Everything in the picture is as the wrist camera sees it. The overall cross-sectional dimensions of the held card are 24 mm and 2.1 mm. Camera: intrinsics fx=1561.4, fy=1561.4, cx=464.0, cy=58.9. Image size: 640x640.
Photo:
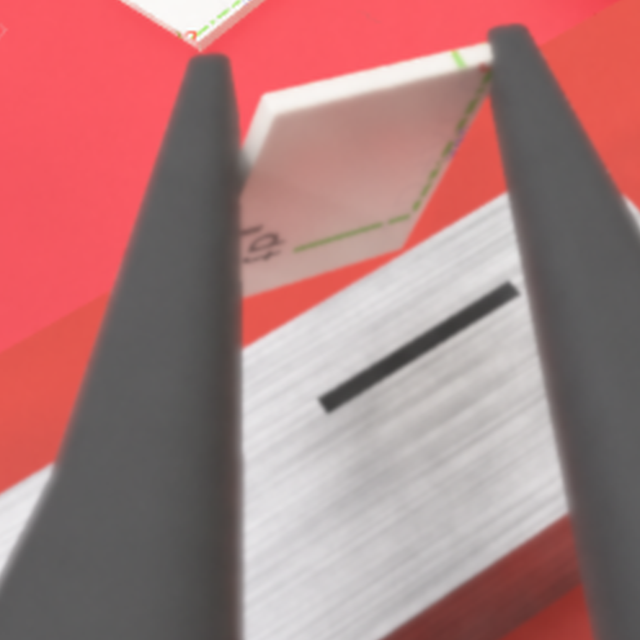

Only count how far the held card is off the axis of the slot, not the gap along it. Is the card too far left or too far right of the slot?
left
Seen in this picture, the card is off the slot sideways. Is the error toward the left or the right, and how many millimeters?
Toward the left, 9.6 mm
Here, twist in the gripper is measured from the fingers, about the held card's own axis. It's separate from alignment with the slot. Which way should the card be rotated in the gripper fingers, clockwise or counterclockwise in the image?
Clockwise
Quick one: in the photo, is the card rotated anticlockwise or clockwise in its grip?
It's rotated anticlockwise in its grip.
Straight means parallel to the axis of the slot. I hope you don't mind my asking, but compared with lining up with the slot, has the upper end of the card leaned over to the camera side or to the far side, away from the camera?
Camera side
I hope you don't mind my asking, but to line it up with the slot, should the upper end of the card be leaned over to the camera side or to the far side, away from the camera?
Far side
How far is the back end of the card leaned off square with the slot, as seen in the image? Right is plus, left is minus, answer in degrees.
26°
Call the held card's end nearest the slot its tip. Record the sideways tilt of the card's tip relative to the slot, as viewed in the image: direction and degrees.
Left, 26°
